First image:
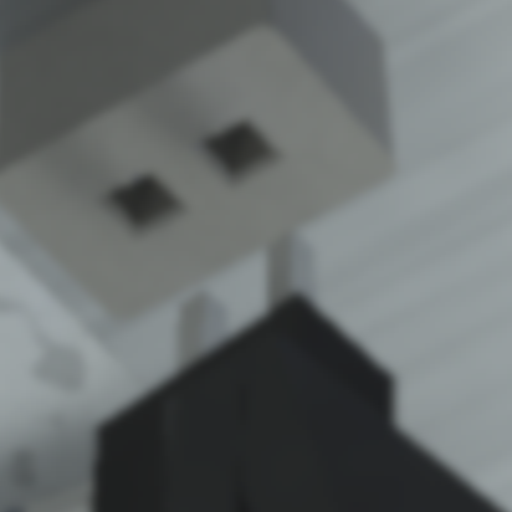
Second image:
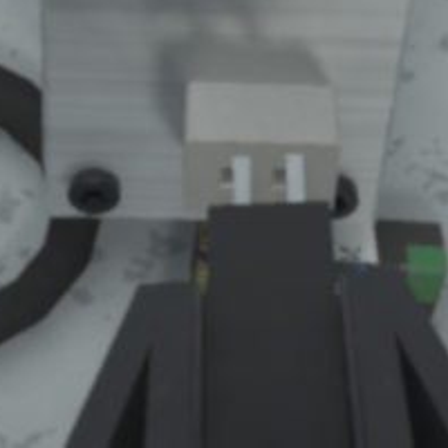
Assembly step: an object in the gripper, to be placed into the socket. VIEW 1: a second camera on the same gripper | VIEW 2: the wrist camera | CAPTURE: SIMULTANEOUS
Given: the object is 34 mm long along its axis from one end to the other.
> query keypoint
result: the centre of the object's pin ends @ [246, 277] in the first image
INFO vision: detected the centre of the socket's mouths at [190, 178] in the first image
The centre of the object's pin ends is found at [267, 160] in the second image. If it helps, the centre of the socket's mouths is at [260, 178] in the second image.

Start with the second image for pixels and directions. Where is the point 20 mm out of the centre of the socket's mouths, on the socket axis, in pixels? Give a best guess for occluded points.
[266, 353]
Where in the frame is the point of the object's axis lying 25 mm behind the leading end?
[276, 401]
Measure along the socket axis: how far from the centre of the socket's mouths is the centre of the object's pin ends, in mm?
1.9 mm
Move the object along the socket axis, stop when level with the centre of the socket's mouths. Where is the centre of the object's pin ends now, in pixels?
[267, 146]
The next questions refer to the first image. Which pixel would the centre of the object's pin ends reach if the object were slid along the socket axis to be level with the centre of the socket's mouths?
[245, 246]
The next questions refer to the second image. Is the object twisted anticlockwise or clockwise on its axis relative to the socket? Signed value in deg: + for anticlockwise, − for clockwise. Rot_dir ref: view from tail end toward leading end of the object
6.0
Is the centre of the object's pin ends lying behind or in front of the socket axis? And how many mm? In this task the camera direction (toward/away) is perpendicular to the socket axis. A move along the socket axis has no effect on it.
in front, 4.6 mm
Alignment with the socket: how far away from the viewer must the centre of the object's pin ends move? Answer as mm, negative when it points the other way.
4.6
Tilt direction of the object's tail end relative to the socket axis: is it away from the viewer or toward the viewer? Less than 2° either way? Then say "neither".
away
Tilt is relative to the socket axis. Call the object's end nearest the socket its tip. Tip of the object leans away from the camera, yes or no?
No
